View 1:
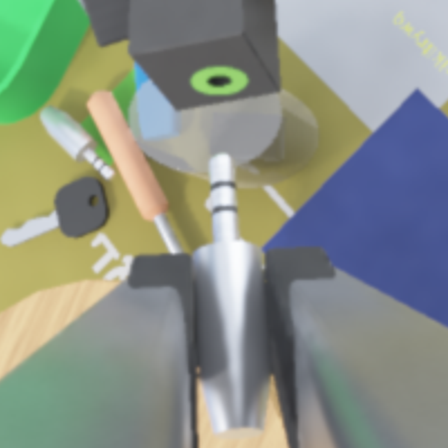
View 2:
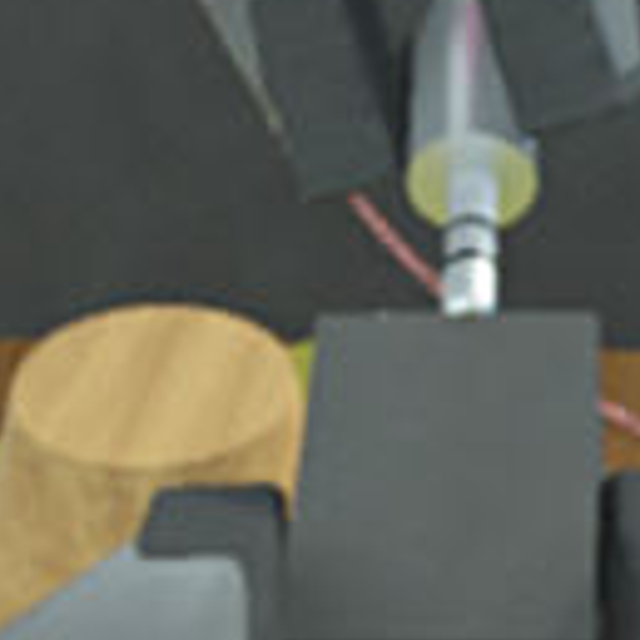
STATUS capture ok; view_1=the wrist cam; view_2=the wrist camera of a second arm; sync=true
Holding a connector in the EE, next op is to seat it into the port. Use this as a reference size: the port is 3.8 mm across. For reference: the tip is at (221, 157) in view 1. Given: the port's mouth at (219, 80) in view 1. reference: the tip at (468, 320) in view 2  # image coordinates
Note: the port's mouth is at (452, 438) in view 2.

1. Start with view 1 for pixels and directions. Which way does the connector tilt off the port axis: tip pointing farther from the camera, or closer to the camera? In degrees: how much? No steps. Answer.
0.2 deg closer
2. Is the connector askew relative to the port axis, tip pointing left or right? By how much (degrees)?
2.2 deg left
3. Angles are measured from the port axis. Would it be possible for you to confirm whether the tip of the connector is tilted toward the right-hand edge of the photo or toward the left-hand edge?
It is tilted toward the left-hand edge.
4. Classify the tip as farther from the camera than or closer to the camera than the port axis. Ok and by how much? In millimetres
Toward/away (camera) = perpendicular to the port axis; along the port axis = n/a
1 mm farther
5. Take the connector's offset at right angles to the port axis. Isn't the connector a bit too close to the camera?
No
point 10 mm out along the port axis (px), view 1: (220, 143)
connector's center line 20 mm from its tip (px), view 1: (230, 299)
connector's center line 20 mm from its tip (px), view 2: (473, 129)
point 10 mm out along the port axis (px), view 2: (460, 323)
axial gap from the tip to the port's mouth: 12 mm
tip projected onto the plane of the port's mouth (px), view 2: (460, 452)
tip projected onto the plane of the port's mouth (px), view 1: (219, 85)
